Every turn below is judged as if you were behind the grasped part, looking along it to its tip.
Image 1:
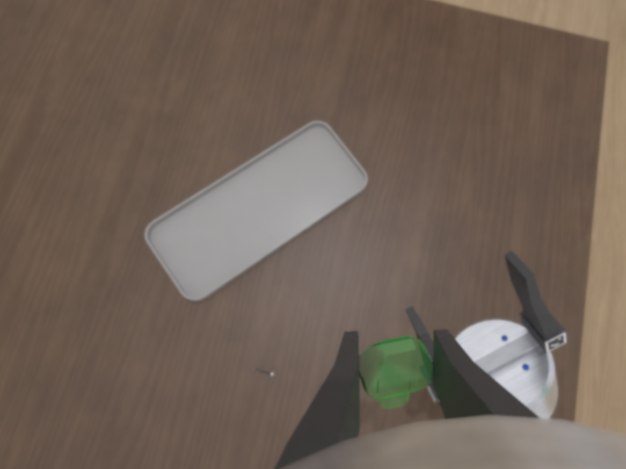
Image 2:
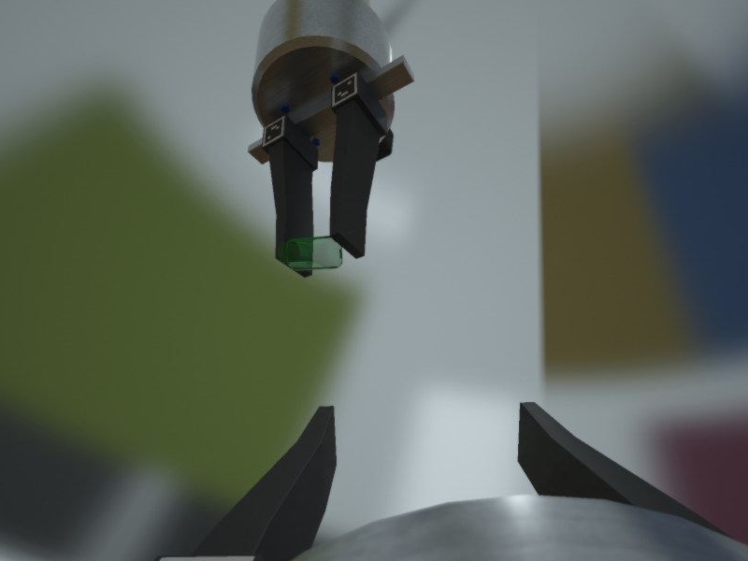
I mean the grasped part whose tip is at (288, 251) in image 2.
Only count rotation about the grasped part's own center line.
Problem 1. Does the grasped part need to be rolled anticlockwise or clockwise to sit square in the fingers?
clockwise
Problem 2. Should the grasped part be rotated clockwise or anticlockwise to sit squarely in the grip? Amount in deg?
14° clockwise
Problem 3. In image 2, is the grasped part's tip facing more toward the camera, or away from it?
toward
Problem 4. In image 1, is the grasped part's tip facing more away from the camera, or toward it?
away
